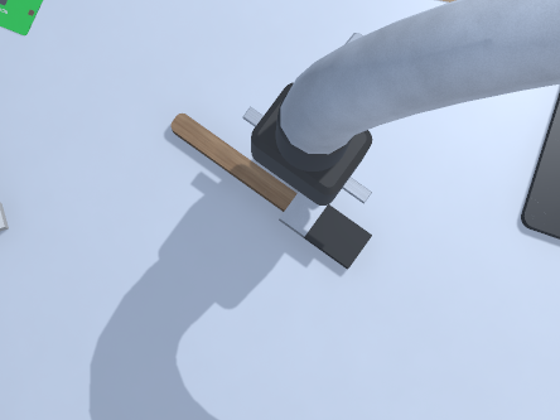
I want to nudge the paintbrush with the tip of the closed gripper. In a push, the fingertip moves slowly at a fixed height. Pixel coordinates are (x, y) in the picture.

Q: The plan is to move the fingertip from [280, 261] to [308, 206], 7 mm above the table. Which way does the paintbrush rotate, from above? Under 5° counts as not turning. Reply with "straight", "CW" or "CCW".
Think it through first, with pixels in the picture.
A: In the picture, it goes mostly up.
The center of mass is at [280, 195].
The push's line passes right of the center of mass.
Pushing up, right of the center of mass, turns it counterclockwise.
Answer: CCW
